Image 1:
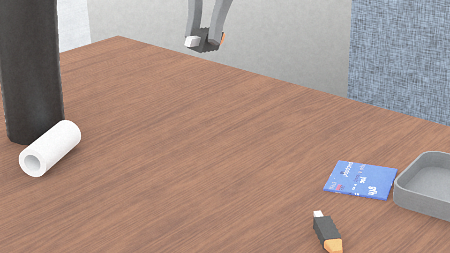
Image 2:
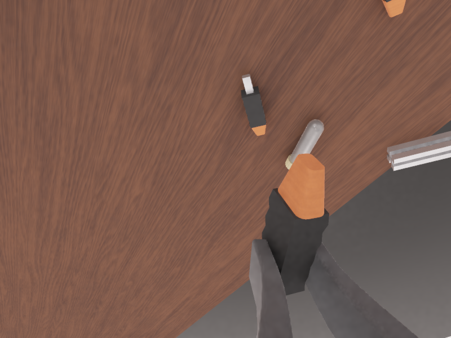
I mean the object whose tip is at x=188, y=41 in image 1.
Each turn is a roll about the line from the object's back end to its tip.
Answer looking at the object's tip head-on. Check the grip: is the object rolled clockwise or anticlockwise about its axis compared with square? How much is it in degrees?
clockwise, 15 degrees
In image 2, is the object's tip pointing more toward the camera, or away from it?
away
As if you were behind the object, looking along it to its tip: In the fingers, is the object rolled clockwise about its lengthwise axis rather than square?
no
